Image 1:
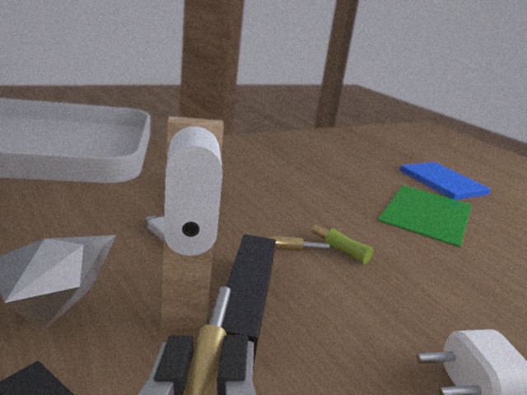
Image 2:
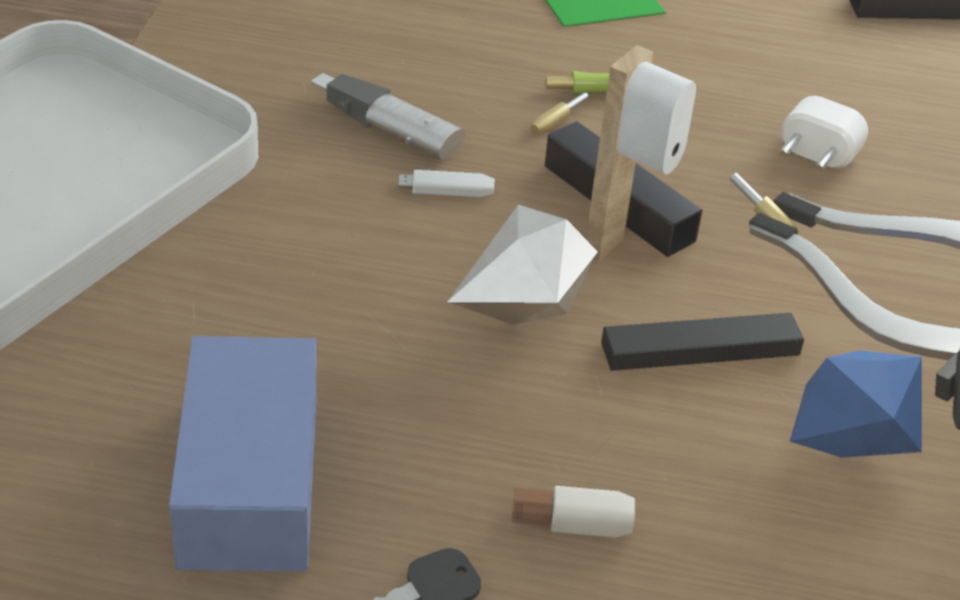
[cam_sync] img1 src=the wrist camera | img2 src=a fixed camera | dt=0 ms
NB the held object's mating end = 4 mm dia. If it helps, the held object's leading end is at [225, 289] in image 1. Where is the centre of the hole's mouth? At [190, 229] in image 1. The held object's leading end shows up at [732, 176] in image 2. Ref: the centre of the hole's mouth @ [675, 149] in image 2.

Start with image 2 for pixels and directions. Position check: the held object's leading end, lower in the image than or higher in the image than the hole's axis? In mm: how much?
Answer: lower, 0.5 mm
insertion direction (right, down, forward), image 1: [-0.13, -0.43, 0.89]
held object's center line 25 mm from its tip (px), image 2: [772, 215]
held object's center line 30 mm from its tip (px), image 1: [203, 367]

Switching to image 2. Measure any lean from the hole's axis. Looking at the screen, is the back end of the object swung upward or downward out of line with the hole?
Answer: downward

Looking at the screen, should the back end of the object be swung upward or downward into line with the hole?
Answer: upward

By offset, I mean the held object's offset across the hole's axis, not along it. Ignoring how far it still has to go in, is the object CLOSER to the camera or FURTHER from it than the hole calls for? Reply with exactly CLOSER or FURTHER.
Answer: FURTHER
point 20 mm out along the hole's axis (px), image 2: [716, 167]
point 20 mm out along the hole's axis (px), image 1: [190, 258]

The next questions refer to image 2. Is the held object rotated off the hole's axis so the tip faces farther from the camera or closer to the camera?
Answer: farther
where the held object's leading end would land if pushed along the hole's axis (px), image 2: [686, 155]
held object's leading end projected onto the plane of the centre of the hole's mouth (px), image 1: [221, 253]

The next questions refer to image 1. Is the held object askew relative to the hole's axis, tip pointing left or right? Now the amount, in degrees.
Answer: right, 16°

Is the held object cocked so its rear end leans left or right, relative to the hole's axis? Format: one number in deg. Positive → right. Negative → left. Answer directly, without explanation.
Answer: -16
